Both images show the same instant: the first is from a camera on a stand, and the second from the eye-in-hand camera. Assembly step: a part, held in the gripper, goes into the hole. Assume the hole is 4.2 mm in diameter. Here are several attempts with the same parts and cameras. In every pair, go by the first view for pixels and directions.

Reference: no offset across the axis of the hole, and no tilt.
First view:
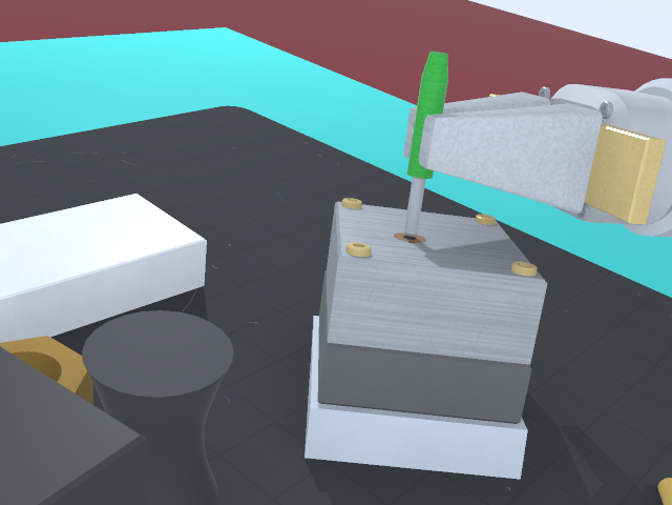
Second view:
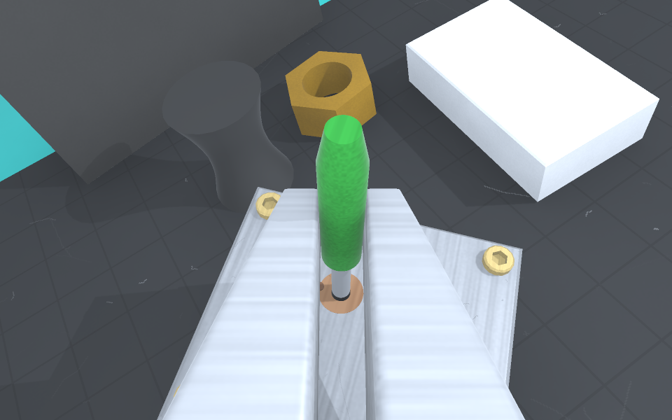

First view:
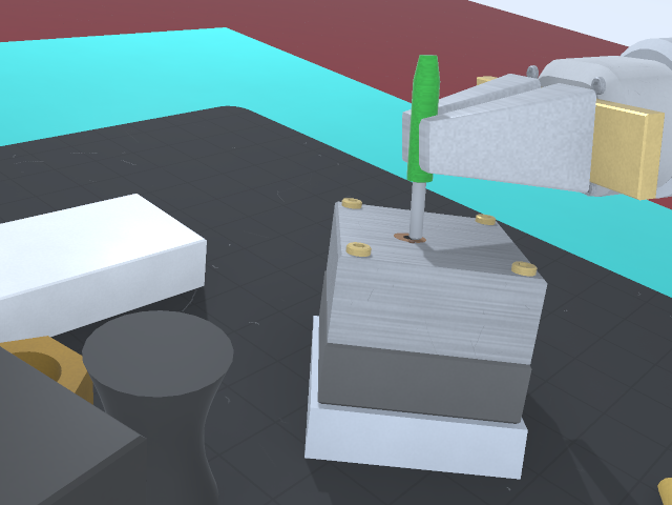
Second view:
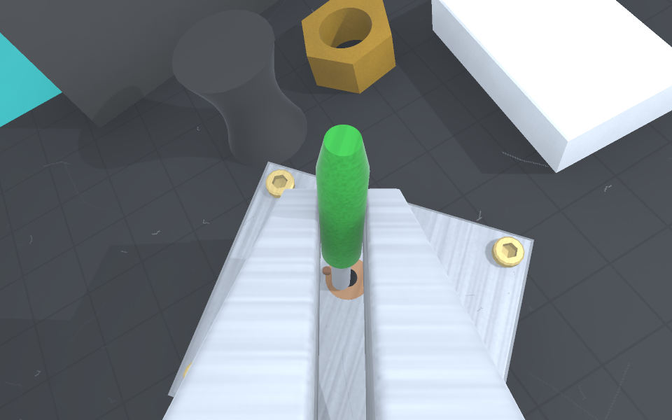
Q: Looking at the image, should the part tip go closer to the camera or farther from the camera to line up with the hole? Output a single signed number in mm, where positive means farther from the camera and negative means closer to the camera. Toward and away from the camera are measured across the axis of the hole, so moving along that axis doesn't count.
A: 0.8
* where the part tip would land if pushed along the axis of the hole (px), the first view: [415, 239]
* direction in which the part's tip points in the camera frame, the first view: [-0.04, 0.95, 0.31]
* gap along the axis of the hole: 0.3 mm
